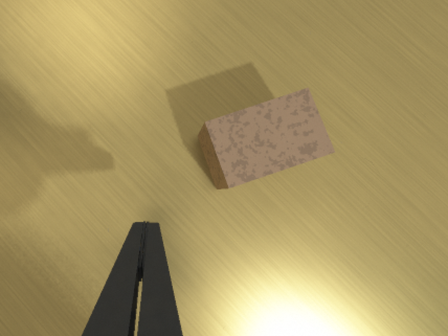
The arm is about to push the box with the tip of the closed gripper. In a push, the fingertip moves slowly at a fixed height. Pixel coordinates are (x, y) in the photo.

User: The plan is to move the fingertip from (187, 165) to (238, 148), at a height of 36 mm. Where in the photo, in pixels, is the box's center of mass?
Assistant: (258, 143)

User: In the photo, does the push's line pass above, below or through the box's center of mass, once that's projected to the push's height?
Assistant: Through it

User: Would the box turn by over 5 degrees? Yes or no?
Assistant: No
